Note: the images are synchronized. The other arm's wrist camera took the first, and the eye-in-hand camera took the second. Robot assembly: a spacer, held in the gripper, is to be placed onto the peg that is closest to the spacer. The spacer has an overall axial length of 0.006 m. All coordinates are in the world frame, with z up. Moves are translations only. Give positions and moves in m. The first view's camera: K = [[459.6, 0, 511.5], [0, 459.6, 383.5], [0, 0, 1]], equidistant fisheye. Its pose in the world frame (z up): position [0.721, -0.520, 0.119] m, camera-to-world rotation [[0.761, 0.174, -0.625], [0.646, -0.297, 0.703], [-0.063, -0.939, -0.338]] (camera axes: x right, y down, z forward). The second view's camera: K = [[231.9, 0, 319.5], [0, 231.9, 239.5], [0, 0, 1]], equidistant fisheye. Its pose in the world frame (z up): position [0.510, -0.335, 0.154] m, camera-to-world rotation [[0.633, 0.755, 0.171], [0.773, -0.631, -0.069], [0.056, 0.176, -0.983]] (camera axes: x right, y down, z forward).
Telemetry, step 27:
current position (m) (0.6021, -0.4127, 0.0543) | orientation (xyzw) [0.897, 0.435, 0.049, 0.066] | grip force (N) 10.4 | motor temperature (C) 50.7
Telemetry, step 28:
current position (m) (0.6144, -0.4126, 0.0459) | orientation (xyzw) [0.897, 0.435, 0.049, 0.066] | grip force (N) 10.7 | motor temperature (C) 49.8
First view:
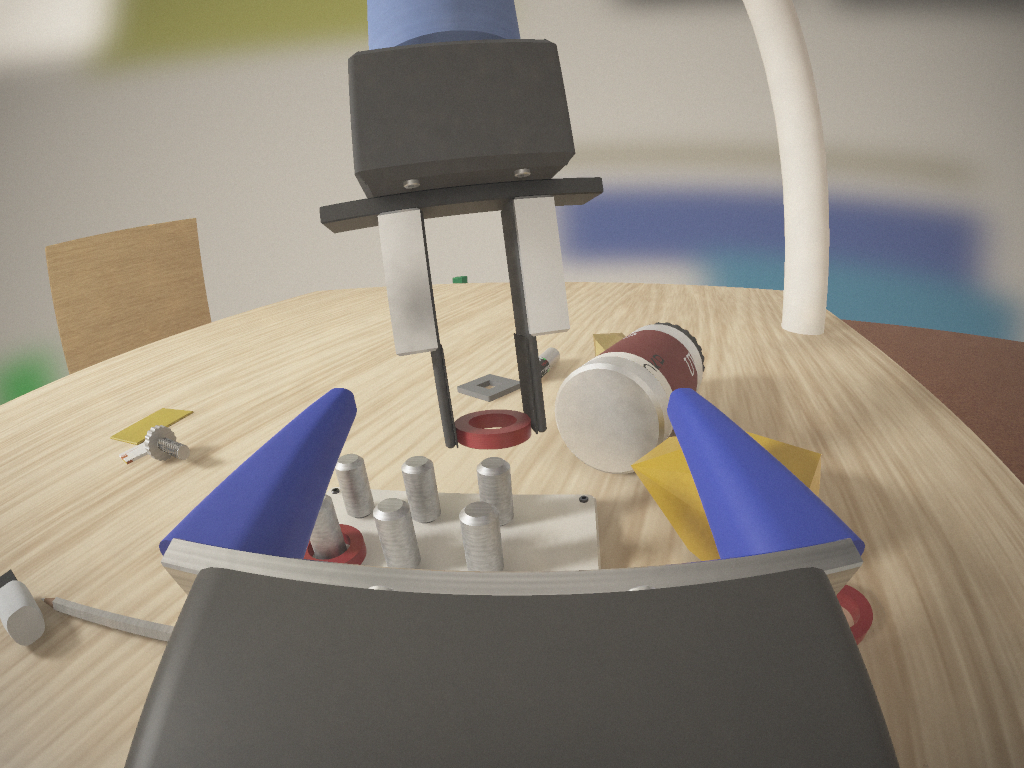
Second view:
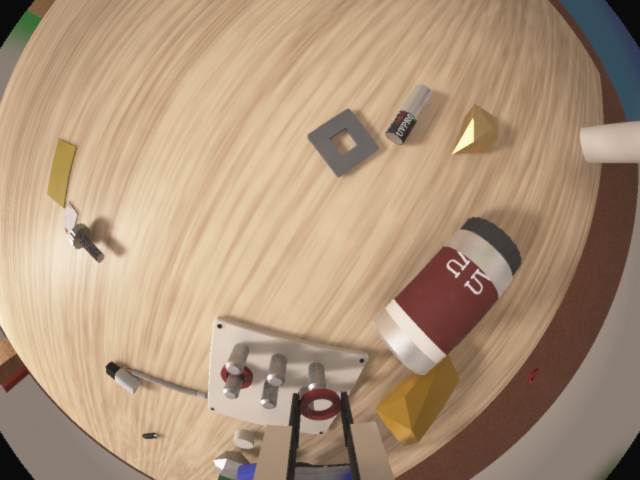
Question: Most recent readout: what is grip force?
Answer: 10.7 N
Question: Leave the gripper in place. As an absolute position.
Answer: (0.6144, -0.4126, 0.0459)
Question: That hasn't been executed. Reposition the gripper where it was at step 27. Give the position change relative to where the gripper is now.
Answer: (-0.0123, -0.0001, 0.0084)
